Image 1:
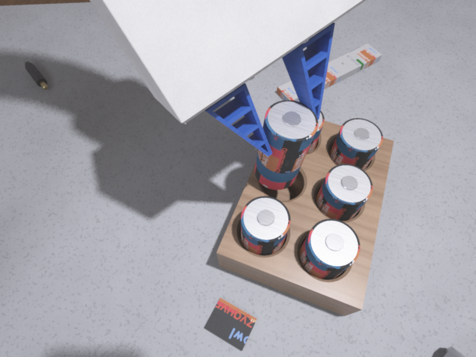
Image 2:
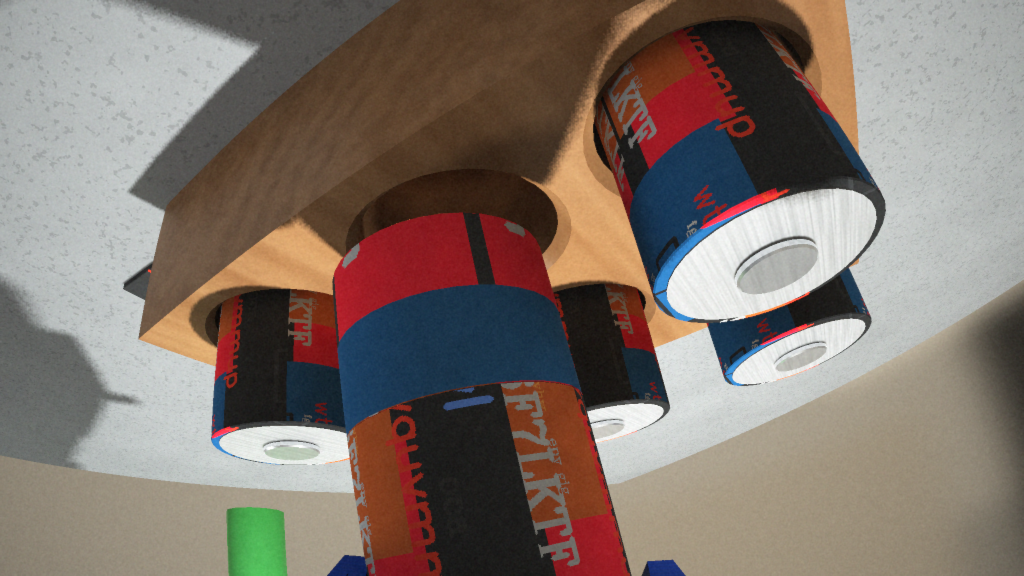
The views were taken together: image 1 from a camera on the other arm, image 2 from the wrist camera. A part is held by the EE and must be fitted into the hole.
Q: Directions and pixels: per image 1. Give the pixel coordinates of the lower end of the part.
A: (275, 171)
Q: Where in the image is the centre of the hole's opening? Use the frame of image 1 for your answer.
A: (282, 179)
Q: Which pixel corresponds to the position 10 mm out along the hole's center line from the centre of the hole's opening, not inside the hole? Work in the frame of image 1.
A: (284, 173)
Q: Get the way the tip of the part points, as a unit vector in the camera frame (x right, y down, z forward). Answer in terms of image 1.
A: [-0.07, 0.50, 0.86]
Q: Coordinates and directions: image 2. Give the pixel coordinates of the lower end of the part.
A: (437, 276)
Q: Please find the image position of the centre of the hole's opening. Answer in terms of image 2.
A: (459, 246)
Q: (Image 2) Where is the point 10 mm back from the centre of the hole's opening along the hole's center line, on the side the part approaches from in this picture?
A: (465, 296)
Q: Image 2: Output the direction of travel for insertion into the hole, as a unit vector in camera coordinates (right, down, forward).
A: [-0.15, -0.85, 0.50]
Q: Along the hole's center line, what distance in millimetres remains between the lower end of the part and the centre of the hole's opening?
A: 9.0 mm
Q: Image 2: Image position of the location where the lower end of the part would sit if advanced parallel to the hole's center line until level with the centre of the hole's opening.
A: (433, 230)
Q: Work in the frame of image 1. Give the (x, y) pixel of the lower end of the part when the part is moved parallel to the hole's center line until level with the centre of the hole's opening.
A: (274, 177)
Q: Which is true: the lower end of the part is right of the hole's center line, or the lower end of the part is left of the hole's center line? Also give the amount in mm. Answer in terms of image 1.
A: Left, 6.9 mm
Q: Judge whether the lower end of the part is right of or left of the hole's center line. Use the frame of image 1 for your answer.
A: Left
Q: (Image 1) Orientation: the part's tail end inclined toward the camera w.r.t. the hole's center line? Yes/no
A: No
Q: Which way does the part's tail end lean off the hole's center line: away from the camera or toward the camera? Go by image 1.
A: Away
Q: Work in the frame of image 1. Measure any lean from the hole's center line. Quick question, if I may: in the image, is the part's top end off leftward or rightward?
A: It is off 4° rightward.
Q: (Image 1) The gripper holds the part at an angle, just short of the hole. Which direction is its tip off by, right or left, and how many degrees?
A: Left, 4 degrees
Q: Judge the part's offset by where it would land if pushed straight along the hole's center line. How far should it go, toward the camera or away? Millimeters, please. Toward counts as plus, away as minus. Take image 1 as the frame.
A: +0.7 mm
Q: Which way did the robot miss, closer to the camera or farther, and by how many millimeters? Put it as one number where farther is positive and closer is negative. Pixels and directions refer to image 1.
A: +0.7 mm
